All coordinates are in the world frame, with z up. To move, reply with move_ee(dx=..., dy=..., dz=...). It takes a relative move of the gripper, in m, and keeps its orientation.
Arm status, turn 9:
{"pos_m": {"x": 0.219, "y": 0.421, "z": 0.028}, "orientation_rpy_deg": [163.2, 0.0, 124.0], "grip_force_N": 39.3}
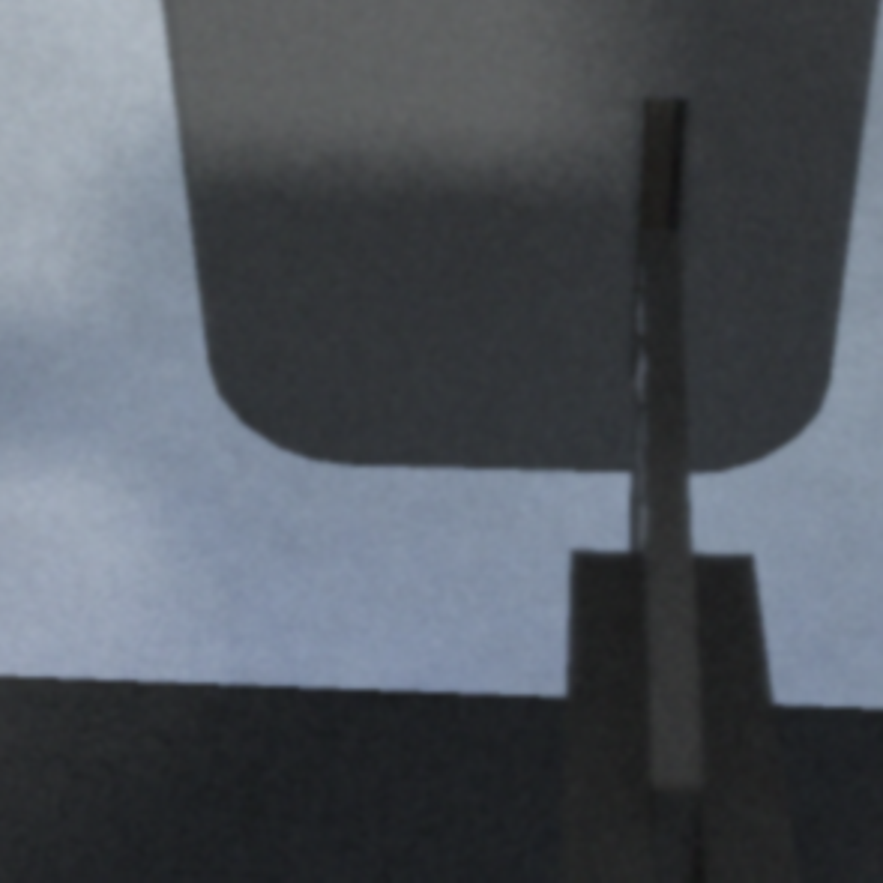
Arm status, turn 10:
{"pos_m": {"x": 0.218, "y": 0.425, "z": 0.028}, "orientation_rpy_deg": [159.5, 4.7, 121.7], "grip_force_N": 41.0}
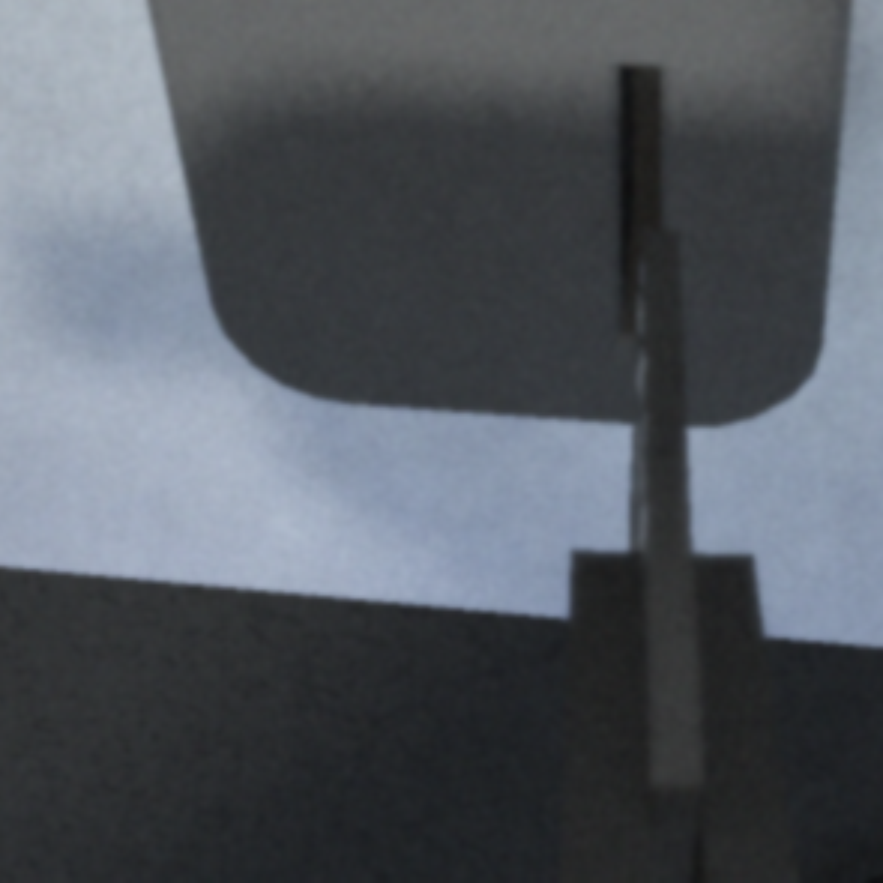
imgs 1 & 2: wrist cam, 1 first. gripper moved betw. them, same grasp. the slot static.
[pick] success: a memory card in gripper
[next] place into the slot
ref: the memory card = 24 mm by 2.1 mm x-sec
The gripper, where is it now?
{"x": 0.218, "y": 0.425, "z": 0.028}
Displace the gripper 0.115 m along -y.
move_ee(dx=0.000, dy=-0.115, dz=0.000)
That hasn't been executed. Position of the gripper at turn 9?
{"x": 0.219, "y": 0.421, "z": 0.028}
